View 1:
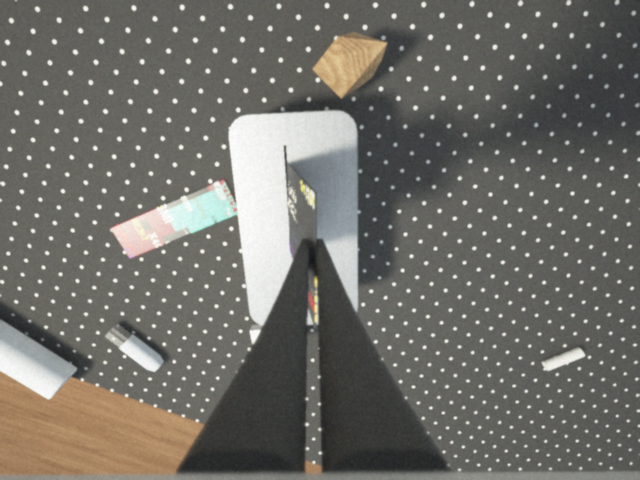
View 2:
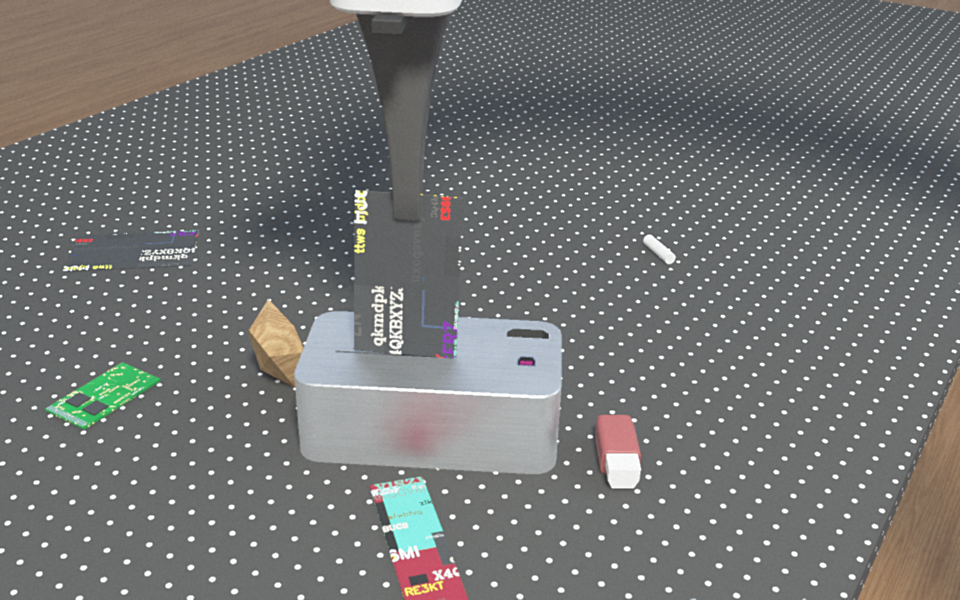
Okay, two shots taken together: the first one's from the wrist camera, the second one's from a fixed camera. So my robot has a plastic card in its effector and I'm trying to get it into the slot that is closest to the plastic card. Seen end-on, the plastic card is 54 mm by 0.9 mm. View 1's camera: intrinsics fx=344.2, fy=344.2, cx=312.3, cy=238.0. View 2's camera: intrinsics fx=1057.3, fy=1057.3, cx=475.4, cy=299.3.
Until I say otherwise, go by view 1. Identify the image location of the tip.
[288, 208]

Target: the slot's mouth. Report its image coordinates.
[288, 192]

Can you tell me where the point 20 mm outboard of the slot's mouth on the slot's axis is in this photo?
[285, 200]

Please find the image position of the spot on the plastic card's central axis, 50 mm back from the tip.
[301, 234]

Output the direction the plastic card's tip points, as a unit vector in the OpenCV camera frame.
[-0.18, -0.33, 0.93]

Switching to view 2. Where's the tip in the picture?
[404, 354]

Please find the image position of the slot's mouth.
[387, 354]

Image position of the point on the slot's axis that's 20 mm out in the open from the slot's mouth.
[386, 321]

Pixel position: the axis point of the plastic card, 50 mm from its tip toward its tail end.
[407, 263]

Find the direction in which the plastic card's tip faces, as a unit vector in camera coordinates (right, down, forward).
[-0.05, 0.94, 0.34]

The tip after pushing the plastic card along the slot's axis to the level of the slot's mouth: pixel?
[404, 355]

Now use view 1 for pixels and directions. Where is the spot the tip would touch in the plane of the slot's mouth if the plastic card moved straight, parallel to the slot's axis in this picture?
[289, 208]

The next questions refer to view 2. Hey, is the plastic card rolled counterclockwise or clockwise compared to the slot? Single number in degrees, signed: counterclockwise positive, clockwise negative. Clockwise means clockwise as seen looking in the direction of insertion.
-2

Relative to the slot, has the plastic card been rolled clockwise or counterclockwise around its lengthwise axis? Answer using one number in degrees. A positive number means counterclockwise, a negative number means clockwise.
-2

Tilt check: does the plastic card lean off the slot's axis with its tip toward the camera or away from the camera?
Toward

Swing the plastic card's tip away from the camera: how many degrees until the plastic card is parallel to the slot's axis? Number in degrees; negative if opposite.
+10

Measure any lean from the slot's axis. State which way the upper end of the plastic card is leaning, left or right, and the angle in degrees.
Right, 3 degrees

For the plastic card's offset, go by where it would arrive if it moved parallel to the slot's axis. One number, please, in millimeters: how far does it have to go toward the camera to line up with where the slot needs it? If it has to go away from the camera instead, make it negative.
-1.4 mm

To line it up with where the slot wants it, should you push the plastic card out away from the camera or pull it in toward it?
Push out
